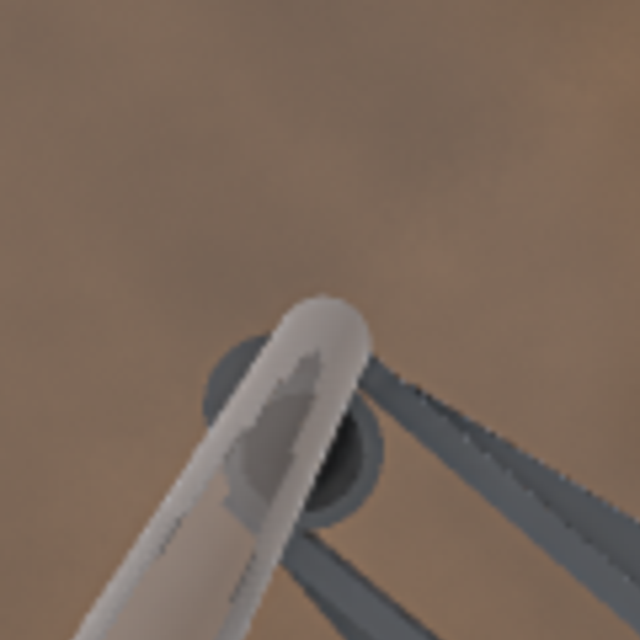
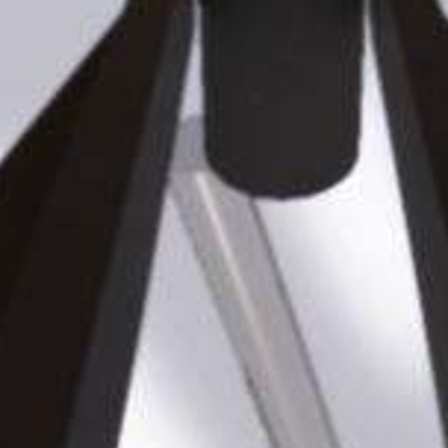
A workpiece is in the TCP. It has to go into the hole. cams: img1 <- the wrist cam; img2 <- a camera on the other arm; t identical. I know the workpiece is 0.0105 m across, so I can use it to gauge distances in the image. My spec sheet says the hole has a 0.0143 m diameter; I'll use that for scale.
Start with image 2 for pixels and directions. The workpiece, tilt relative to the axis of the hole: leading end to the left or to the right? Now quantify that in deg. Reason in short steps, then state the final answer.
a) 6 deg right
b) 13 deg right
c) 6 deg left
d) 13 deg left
Leading end at (194,143)
50 mm back along its center line: (279,377)
If it were straight, that would be at (205,415)
The difference has a component of 75.2 px to the right
At about 6.73 px/mm, that's 75.2 / 6.73 = 11.2 mm
Its rear end leans asin(11.2 / 50) = 13° that way, so its leading end points to the left
Answer: d

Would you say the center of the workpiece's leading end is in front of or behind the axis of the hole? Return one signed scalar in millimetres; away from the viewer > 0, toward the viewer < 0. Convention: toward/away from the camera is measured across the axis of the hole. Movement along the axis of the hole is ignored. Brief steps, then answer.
Image 2: leading end at (194,143), hole at (282,145)
Image 1: leading end at (323,342), hole at (302,453)
Let g be the gap along the axis, d the offset away from image 2's camera, and s the offset to the right in image 2
s ≈ -10.9 mm
In image 2 it looks -0.2 mm out along the axis: 0.77 g - 0.64 d - 0.03 s = -0.2
In image 1 it looks -9.6 mm out along the axis: 0.21 g - 0.94 d + 0.26 s = -9.6
Solving: g = 6.5 mm, d = 8.7 mm
Answer: 8.7

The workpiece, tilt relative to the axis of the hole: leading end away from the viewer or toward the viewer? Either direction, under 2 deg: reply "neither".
toward

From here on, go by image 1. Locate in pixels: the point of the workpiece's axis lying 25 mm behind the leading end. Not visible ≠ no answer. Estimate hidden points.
(294,396)

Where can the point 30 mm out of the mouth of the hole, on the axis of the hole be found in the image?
(333,505)

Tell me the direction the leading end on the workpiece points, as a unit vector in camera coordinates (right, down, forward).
[0.26, -0.30, 0.92]

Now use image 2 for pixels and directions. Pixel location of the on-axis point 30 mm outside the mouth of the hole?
(282,328)

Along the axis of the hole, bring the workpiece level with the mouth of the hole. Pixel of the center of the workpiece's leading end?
(192,102)

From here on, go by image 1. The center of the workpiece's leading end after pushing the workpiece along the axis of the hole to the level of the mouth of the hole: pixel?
(317,335)

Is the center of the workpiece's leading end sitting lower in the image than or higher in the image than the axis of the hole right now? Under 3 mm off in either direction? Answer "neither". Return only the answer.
higher

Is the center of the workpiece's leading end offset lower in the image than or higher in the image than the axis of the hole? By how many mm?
13.8 mm higher

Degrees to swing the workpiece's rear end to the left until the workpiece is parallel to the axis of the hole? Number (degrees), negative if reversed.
-13

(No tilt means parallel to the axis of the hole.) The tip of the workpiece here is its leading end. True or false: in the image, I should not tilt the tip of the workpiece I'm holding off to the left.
False
